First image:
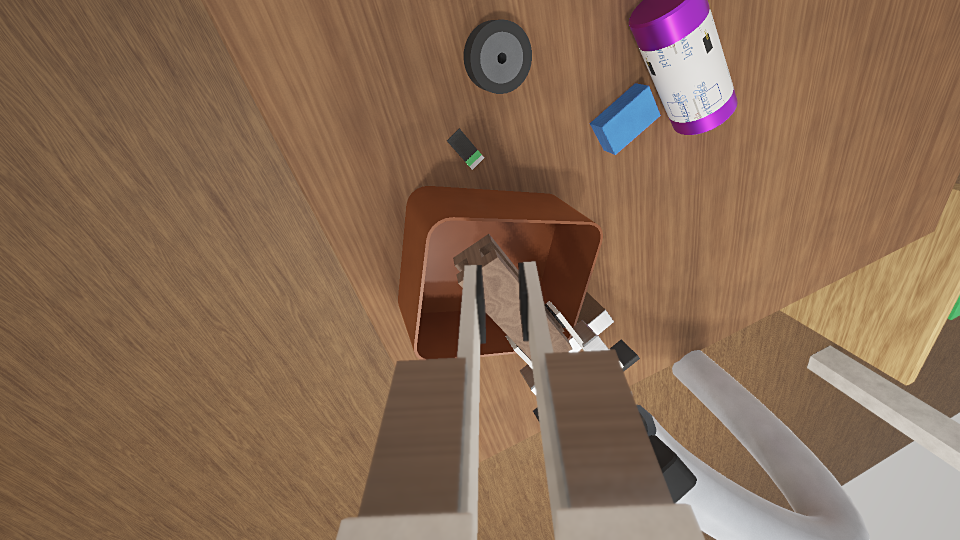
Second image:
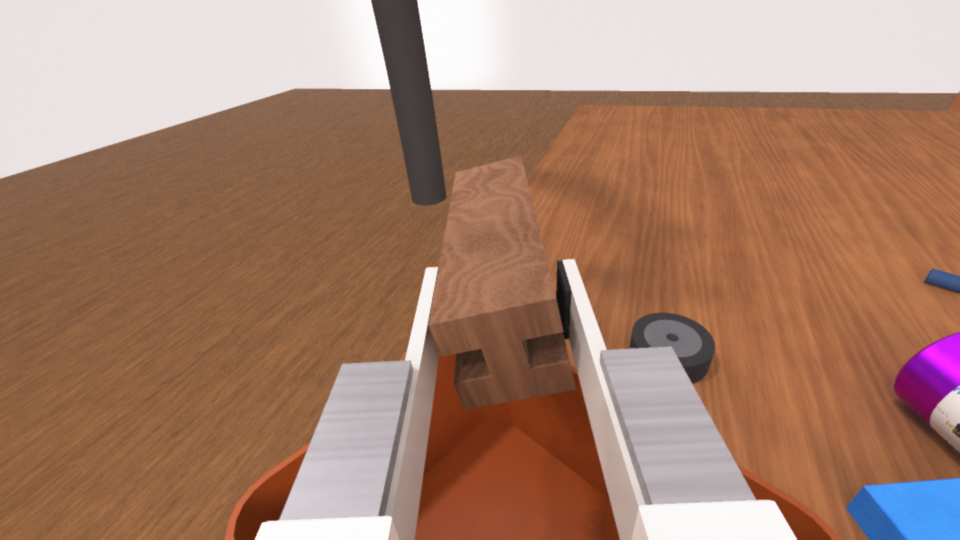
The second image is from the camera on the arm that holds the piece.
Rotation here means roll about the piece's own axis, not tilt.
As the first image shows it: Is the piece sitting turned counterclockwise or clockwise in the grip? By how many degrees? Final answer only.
11° clockwise
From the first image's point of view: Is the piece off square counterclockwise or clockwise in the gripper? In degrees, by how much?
11° clockwise
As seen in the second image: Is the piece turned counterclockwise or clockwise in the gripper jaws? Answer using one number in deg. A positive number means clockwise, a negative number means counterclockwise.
-11
